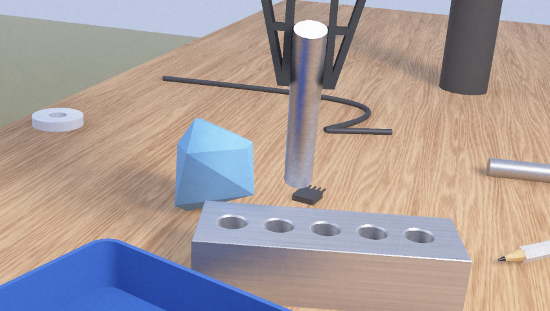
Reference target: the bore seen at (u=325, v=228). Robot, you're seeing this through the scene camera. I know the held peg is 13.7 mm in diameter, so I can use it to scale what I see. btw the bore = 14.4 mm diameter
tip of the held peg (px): (298, 178)
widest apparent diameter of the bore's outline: 29 px
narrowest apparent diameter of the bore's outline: 13 px
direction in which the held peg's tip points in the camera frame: [-0.04, 0.74, 0.67]
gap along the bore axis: 24 mm
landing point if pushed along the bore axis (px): (294, 222)
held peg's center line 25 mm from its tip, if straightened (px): (302, 129)

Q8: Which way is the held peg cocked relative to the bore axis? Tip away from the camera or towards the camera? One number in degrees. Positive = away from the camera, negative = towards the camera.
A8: +22

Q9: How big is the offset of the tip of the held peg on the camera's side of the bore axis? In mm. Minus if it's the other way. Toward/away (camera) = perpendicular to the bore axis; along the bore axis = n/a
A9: -3

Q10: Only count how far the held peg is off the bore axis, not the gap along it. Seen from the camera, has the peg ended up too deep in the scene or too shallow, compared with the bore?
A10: Too deep
